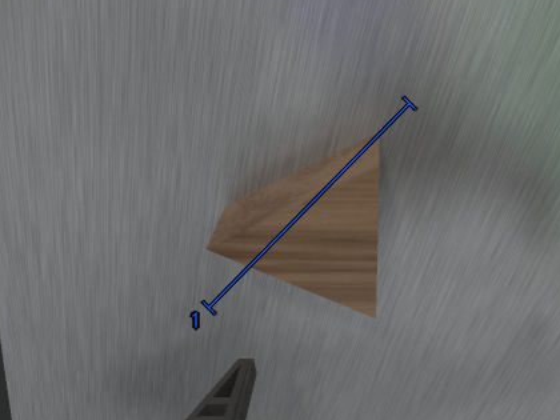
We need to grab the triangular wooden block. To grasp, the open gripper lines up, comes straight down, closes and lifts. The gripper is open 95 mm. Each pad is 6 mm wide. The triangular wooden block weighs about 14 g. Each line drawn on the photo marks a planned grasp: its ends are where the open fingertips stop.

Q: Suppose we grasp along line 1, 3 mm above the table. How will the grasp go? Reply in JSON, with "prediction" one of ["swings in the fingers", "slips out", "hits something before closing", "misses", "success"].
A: {"prediction": "success"}
